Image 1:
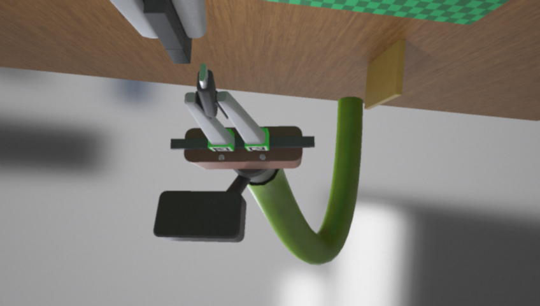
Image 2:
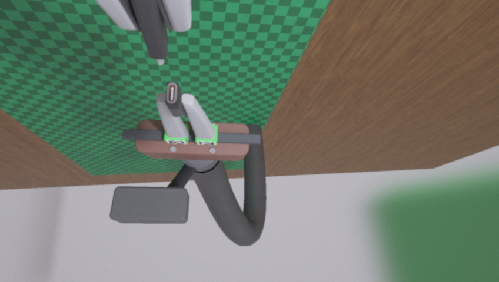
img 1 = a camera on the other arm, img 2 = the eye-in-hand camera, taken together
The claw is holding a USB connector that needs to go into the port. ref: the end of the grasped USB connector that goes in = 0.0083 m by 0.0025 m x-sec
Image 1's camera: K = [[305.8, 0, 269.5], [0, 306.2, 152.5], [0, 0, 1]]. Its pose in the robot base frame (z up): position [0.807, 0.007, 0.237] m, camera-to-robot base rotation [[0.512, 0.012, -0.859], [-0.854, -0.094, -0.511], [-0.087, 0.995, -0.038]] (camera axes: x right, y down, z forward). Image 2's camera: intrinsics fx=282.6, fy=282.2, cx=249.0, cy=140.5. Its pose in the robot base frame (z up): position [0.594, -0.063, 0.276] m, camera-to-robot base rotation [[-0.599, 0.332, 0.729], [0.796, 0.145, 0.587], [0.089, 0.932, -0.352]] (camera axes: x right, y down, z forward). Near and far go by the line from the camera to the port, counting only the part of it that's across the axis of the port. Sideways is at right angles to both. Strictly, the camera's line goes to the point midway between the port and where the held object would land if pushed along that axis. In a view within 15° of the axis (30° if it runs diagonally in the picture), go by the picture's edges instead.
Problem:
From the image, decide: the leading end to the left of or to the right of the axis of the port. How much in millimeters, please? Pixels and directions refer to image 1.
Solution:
2.6 mm right
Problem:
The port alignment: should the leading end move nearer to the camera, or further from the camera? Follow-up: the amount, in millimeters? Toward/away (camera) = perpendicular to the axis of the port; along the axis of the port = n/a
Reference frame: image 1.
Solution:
5.2 mm nearer
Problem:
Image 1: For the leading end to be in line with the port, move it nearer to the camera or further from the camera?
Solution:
nearer
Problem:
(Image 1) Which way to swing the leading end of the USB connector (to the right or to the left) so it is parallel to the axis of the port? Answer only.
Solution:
left
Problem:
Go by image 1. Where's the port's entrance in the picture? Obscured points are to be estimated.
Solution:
(183, 47)
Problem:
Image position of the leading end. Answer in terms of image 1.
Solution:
(202, 72)
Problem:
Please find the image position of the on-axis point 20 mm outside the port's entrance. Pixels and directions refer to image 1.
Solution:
(197, 77)
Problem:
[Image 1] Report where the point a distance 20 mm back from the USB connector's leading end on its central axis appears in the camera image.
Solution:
(207, 92)
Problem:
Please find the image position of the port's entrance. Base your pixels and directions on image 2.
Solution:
(171, 93)
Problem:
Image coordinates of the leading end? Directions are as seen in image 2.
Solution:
(160, 55)
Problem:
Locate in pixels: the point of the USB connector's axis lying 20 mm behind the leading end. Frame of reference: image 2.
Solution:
(153, 27)
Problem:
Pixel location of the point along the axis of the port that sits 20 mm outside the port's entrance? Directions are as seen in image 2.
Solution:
(163, 76)
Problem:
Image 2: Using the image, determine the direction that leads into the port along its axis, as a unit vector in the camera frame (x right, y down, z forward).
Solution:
[-0.10, 0.18, 0.98]
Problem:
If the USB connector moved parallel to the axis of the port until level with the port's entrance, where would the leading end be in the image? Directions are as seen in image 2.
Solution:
(172, 81)
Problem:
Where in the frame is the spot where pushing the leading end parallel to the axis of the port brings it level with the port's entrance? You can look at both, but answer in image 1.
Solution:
(184, 31)
